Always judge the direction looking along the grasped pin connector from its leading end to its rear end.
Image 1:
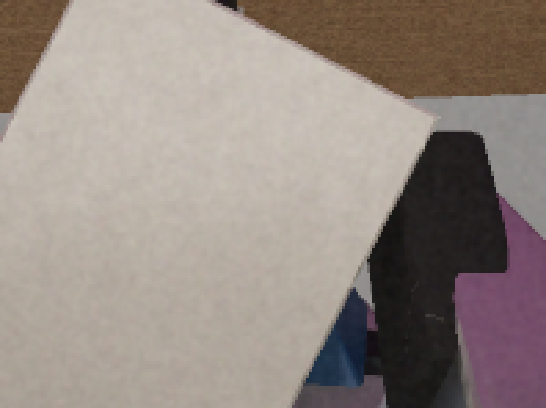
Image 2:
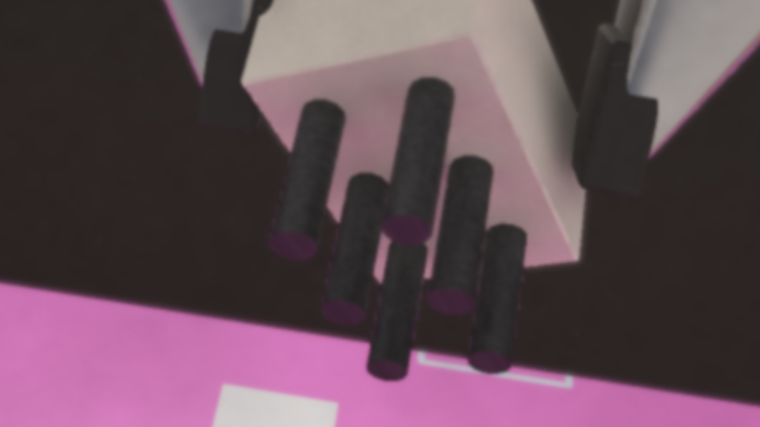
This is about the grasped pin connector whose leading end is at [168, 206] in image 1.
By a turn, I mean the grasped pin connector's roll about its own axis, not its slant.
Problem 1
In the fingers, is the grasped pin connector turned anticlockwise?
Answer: Yes
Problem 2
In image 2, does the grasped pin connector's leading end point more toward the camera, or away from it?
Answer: Toward
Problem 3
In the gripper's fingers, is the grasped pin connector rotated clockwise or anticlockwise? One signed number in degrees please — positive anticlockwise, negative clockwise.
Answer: +28
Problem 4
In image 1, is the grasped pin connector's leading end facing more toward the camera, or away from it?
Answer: Away
